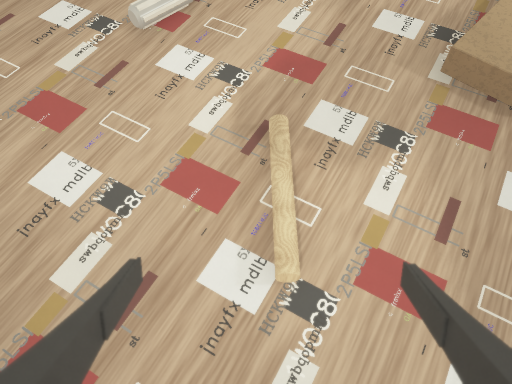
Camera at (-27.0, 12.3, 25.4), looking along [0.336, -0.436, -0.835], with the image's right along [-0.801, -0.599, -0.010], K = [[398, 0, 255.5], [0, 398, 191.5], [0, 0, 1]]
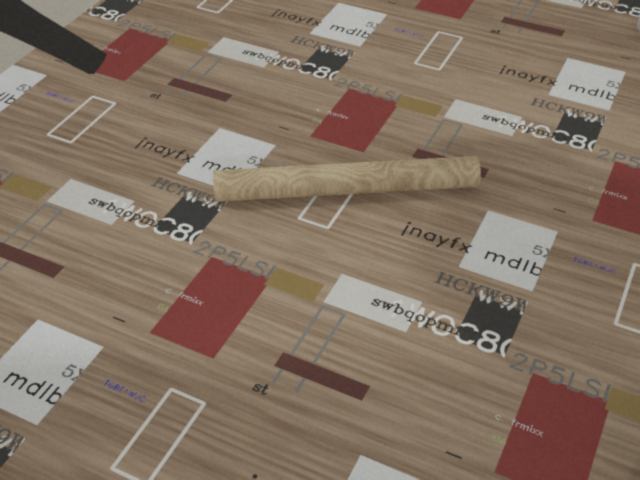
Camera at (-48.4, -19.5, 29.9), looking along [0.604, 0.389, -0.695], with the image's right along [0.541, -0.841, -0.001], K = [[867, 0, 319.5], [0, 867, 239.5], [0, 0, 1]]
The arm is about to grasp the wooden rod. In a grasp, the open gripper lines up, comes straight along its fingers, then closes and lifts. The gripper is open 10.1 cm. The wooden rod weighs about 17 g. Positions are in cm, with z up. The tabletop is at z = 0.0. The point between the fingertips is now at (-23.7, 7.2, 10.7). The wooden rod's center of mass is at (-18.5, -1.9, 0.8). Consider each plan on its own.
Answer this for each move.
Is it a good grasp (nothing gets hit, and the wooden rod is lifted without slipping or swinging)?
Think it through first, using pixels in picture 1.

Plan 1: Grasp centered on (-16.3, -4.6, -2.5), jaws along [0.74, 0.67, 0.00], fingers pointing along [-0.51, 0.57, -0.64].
Open fingertips: (218, 182) and (335, 172)
Their height above the table: -2.5 cm
Way in: a finger hits the table at (214, 129).
Answer: No.

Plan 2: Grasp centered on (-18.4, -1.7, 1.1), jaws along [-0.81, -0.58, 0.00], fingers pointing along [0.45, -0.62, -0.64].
Open fingertips: (210, 187) and (348, 189)
Their height above the table: 1.1 cm
Way in: clear.
The fingers overlap it by 1.3 cm from their tips.
Width at the pads: 1.5 cm
Once gripped, the pads press on it head-on.
Weight: about 17 g
Center of mass: (282, 189)
The pads can hold that.
Answer: Yes.

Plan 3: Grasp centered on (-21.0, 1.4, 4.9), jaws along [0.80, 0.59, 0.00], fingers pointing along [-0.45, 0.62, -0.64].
Open fingertips: (204, 208) and (372, 208)
Their height above the table: 4.9 cm
Way in: clear.
Between the pads: nothing. They close 3.8 cm to the side of it.
Answer: No.

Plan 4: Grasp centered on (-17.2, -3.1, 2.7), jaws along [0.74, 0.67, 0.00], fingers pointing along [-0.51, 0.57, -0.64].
Open fingertips: (208, 160) and (346, 150)
Their height above the table: 2.7 cm
Way in: clear.
Between the pads: nothing. They close 0.8 cm to the side of it.
Answer: No.
